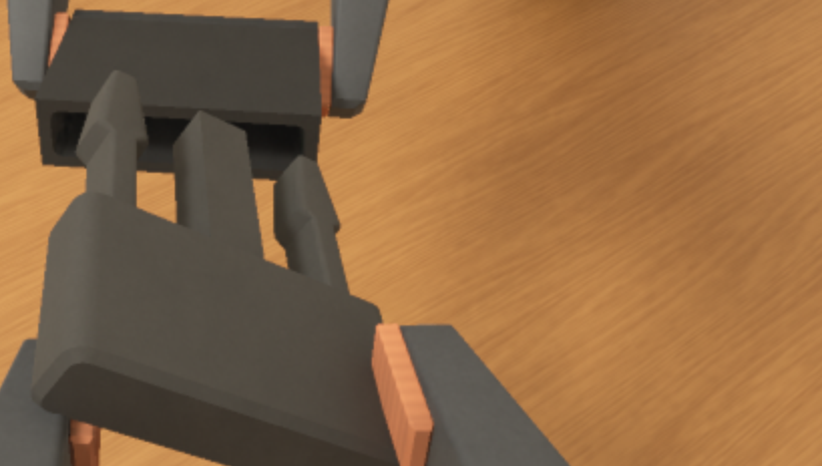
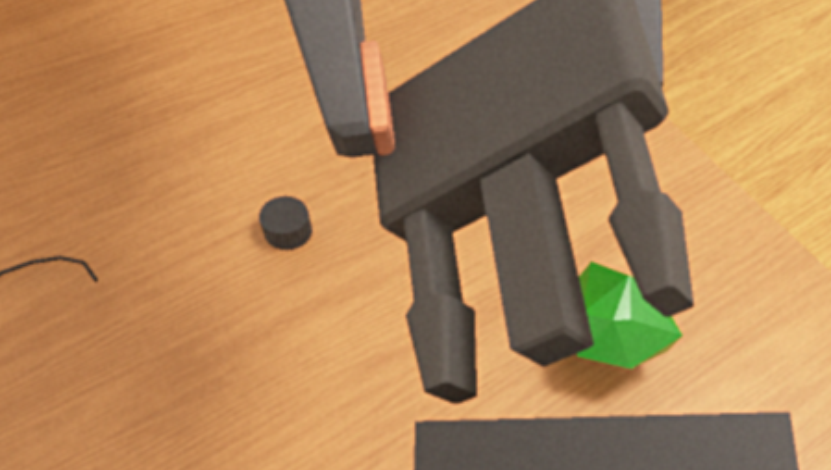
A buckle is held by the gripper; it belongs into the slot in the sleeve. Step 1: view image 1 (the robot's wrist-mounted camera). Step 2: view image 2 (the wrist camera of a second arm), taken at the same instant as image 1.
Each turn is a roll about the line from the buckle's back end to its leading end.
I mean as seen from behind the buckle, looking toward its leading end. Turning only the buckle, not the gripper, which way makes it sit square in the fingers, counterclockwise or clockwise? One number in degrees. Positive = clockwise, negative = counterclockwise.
-31

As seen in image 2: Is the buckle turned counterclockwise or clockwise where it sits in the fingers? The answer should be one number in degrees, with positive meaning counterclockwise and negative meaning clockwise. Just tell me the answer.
31

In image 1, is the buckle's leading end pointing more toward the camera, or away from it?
Away
